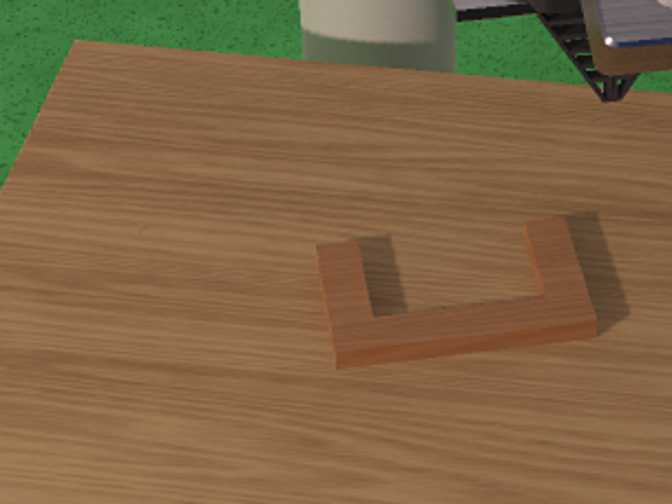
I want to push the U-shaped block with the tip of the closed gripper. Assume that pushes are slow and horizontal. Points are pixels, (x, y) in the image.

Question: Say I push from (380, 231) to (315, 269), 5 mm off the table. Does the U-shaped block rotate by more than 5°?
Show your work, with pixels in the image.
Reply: In the image, it goes mostly left.
The center of mass is at (457, 304).
The push's line passes above the center of mass.
Pushing left, above the center of mass, turns it counterclockwise.
Answer: Yes
